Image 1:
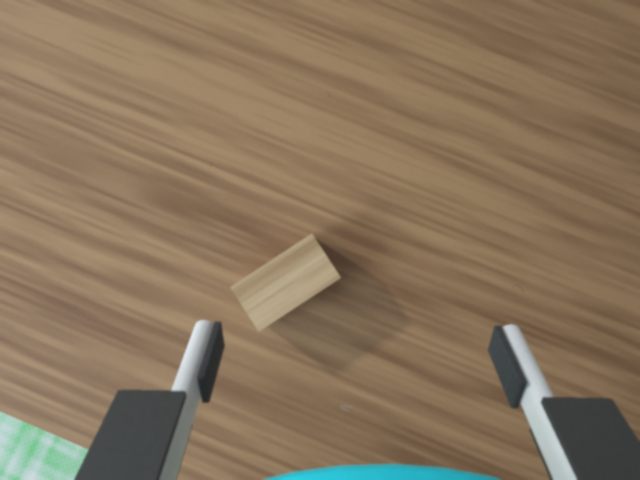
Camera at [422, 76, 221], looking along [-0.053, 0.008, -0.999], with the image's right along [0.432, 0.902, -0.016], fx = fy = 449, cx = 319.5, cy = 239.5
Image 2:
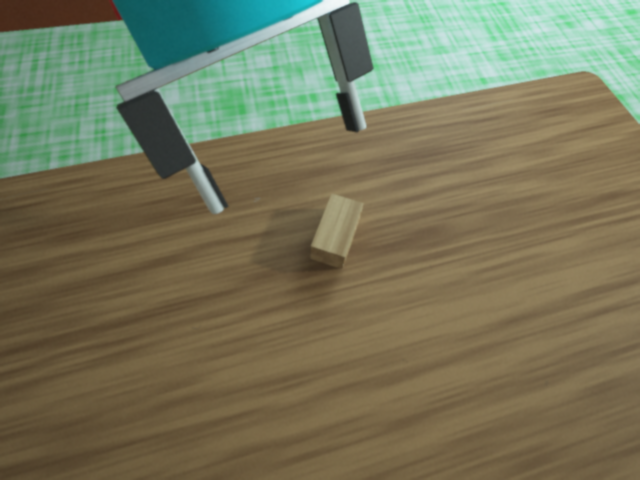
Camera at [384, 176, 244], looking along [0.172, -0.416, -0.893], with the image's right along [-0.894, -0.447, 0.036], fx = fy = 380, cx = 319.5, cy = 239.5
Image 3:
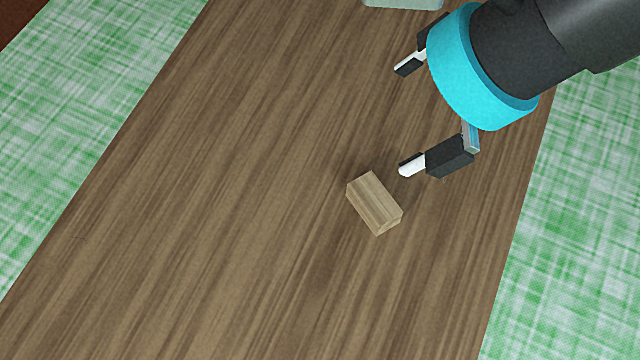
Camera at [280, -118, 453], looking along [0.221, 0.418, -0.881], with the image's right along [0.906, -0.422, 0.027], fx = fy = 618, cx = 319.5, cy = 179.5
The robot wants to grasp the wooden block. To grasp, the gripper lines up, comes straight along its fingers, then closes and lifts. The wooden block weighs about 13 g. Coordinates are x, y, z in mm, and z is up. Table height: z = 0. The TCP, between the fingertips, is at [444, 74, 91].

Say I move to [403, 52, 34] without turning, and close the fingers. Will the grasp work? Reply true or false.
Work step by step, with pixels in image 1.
Open fingertips: [165, 247] and [347, 249]
Their height above the table: 34 mm
Way in: clear.
Between the pads: nothing. They close 13 mm short of it.
Answer: false

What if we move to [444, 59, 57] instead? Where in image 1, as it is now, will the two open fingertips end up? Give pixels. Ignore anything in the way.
[207, 336] and [417, 339]

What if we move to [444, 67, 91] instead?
[200, 344] and [465, 348]

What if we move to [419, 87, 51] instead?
[249, 243] and [450, 245]

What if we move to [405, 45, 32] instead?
[153, 257] and [333, 260]

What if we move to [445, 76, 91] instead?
[232, 335] and [499, 339]

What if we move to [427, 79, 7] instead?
[257, 268] and [417, 270]

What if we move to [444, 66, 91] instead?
[195, 346] and [462, 350]
